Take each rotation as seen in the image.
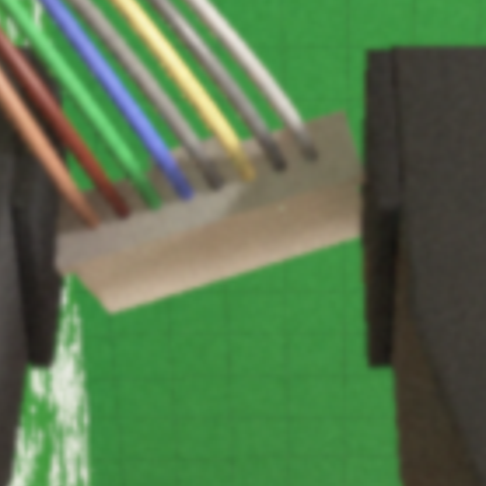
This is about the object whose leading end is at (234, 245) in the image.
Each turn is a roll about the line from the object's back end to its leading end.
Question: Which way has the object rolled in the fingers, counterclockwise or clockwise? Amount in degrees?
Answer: Counterclockwise, 16°
